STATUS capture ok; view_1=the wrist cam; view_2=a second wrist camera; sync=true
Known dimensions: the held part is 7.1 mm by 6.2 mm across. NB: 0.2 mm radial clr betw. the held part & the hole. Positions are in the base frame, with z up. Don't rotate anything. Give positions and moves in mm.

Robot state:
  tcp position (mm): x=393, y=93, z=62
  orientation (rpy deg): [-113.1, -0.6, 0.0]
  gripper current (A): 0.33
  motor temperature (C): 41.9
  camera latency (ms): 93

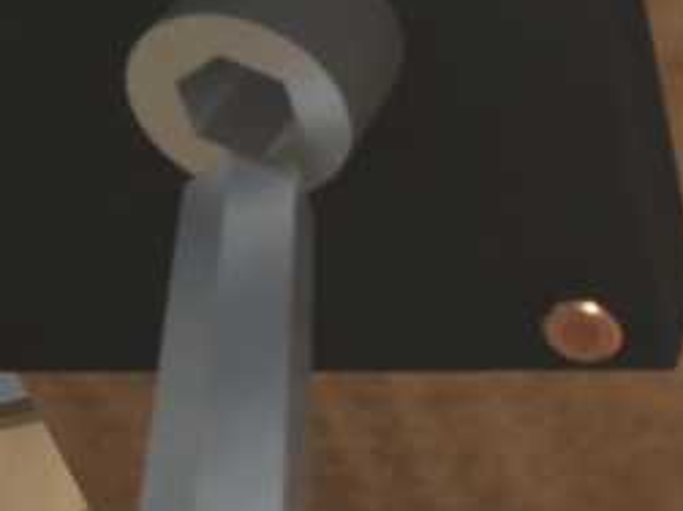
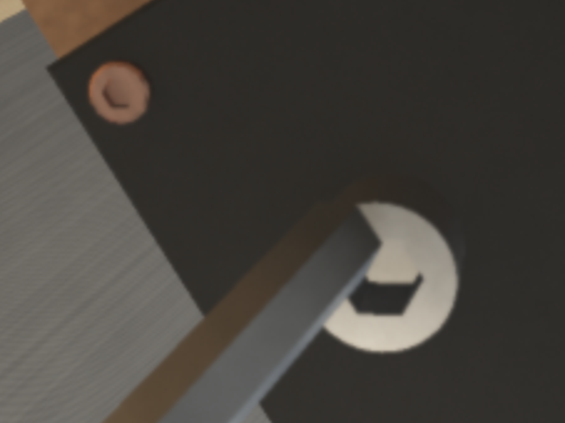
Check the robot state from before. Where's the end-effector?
x=393, y=93, z=62
